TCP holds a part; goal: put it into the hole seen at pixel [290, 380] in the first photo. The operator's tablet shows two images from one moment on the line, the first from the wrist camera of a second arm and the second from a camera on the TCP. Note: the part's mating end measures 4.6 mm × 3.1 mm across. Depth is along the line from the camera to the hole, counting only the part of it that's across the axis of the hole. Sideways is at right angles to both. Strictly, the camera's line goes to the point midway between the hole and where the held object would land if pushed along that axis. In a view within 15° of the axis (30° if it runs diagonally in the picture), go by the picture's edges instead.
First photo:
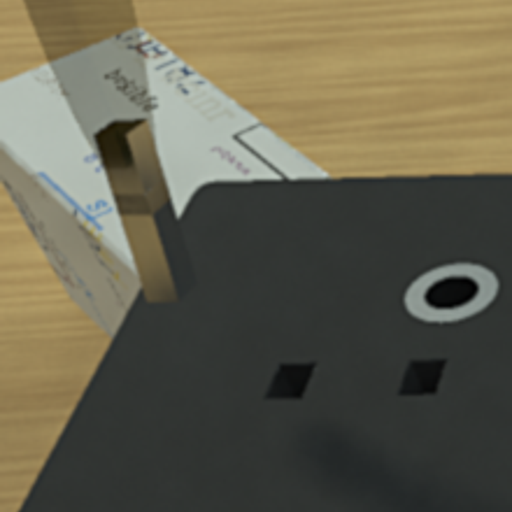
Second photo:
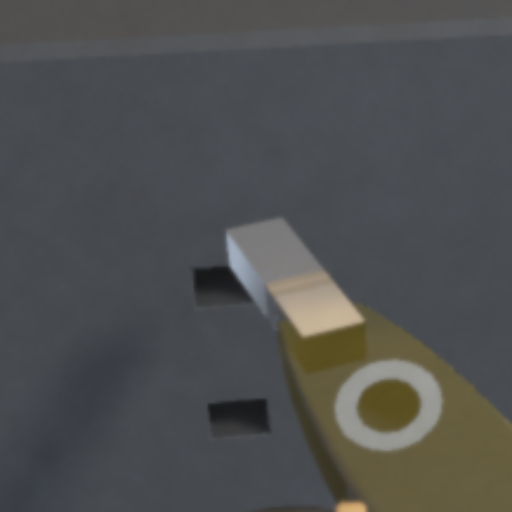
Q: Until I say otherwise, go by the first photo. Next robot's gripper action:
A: Swing the part's tail end 9° to the left and 13° nearer to the camera, pivoting on its tip. Move the part 6 mm to the right and 7 mm nearer to the camera. Then guide it straight in.
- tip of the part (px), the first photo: (172, 293)
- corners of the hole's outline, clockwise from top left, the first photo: (279, 364), (315, 363), (301, 397), (264, 398)
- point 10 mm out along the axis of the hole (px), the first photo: (253, 306)
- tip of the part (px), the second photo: (255, 240)
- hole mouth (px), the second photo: (224, 286)
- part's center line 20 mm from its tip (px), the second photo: (350, 367)
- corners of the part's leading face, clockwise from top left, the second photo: (224, 229), (281, 216), (284, 251), (229, 264)
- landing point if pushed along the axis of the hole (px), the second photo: (249, 187)
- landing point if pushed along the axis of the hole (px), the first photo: (211, 364)
